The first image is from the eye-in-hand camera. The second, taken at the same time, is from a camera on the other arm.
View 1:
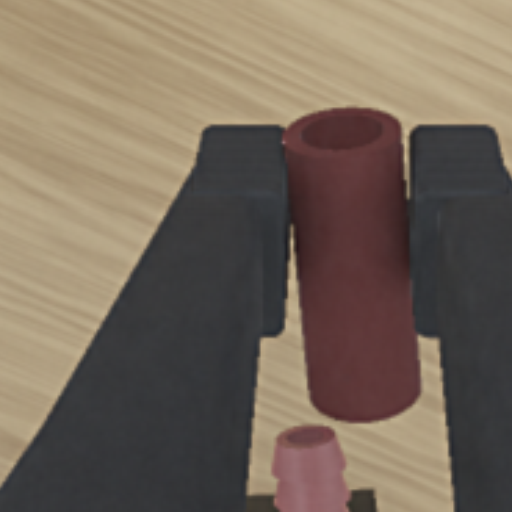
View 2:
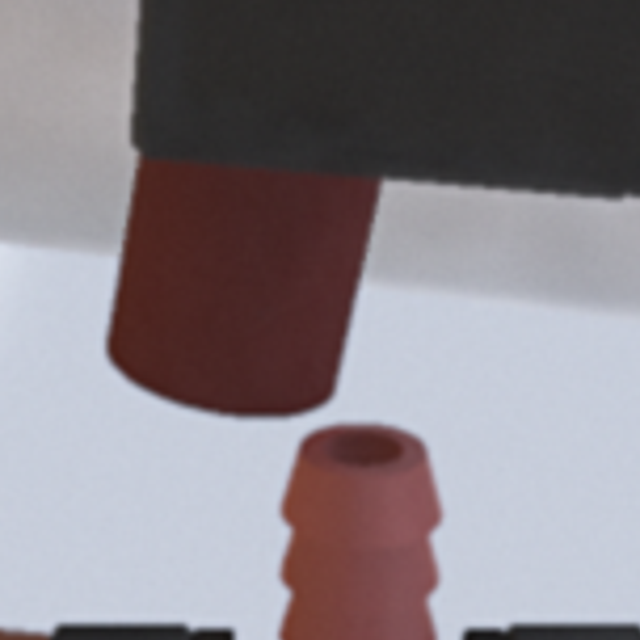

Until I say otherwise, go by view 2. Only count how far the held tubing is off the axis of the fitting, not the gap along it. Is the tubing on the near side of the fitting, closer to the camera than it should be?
No

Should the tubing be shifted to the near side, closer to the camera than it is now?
Yes

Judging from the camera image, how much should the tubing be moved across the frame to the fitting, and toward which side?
6.2 mm toward the right

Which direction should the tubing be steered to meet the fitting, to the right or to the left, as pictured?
It should be steered to the right.

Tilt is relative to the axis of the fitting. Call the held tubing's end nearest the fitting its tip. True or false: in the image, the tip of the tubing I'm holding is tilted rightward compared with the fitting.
False

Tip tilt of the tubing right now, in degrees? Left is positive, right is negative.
+10.5°
